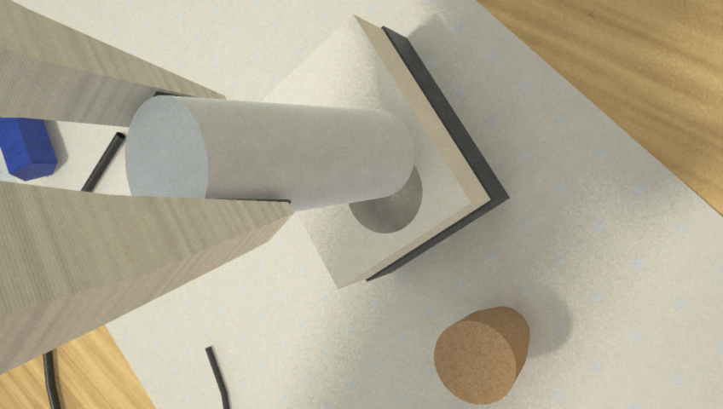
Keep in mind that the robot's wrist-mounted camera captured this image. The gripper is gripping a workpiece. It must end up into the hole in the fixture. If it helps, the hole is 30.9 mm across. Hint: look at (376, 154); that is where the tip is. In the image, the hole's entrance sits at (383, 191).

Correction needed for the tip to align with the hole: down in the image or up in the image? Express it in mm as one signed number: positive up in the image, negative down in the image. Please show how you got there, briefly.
Tip at (376, 154), hole at (383, 191)
Gap along the axis ≈ 10.0 mm
Pushed straight in, it lands at (389, 155)
Its miss has a component of 36.3 px up in the image
Scale that way ≈ 2.77 px/mm
Offset = 36.3 / 2.77 = 13.1 mm
Final answer: -13.1

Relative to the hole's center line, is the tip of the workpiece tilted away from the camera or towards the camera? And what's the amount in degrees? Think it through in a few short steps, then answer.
If it were straight, the workpiece would be seen about 27° from end-on
It's seen about 34° from end-on
Its back end leans 34 - 27 = 7° away from the camera, so its tip points towards the camera
Final answer: Towards, 7°

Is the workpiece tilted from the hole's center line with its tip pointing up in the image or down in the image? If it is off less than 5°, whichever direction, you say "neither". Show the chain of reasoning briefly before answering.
Tip at (376, 154)
50 mm back along its center line: (272, 159)
If it were straight, that would be at (288, 148)
The difference has a component of 10.4 px down in the image
At about 3.78 px/mm, that's 10.4 / 3.78 = 2.8 mm
Its back end leans asin(2.8 / 50) = 3° that way, so its tip points up in the image
Final answer: neither

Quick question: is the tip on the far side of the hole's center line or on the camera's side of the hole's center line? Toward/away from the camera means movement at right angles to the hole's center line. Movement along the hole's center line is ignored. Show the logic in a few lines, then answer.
Tip at (376, 154), hole at (383, 191)
Gap along the axis ≈ 10.0 mm
Pushed straight in, it lands at (389, 155)
Its miss has a component of 6.3 px towards the camera
Scale that way ≈ 2.48 px/mm
Offset = 6.3 / 2.48 = 2.5 mm
Final answer: Camera's side

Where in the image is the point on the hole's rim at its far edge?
(346, 190)

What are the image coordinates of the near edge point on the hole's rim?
(422, 191)

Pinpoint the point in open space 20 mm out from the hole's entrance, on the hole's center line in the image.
(355, 193)

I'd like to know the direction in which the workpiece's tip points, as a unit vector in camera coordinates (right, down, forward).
[0.58, -0.10, 0.81]
